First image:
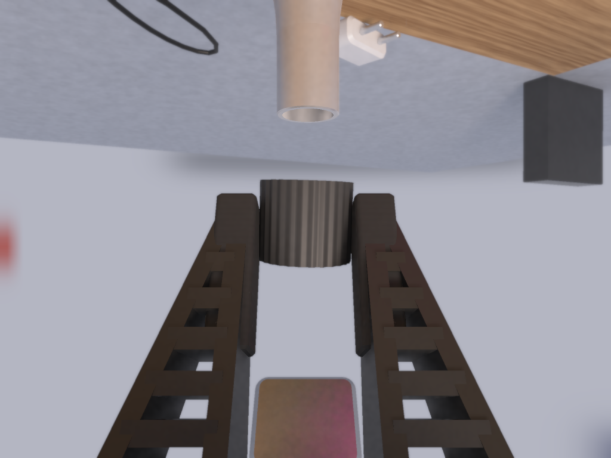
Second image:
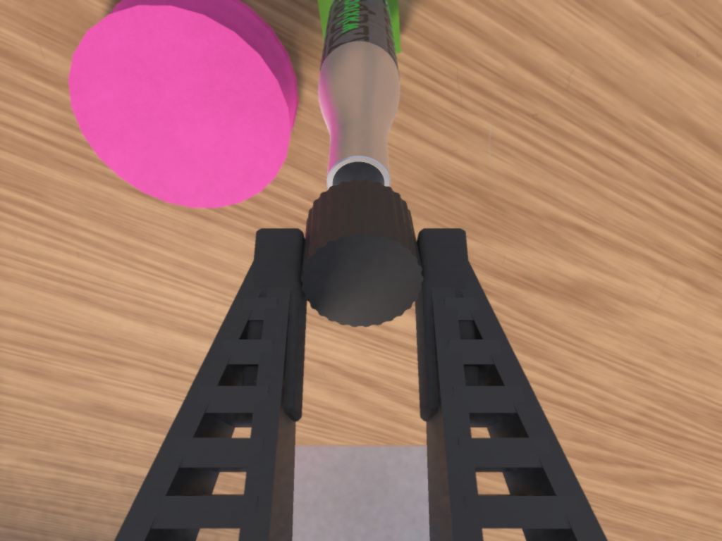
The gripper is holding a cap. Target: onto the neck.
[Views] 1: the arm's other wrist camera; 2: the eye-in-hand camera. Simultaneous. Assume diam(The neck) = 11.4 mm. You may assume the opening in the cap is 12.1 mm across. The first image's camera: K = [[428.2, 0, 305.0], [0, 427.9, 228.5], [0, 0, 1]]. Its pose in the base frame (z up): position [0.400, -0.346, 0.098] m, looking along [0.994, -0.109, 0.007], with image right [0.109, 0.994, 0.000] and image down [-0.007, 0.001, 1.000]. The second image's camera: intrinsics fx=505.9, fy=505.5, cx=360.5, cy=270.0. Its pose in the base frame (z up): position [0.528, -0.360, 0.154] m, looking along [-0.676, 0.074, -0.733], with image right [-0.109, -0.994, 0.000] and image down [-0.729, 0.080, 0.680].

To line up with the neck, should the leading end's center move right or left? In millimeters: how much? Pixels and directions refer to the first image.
Right, 0.2 mm
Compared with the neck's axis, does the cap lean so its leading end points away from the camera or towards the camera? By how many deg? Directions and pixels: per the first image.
Towards, 4 deg
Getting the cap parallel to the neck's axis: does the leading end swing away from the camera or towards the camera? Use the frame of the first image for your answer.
Away
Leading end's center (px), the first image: (306, 181)
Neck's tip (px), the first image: (307, 115)
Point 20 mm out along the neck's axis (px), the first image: (307, 224)
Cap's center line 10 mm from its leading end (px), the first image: (305, 235)
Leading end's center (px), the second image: (359, 226)
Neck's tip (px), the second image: (358, 184)
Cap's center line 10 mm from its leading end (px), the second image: (361, 264)
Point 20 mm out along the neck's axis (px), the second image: (358, 258)
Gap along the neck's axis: 12.0 mm
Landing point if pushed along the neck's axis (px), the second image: (359, 184)
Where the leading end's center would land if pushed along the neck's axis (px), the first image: (306, 115)
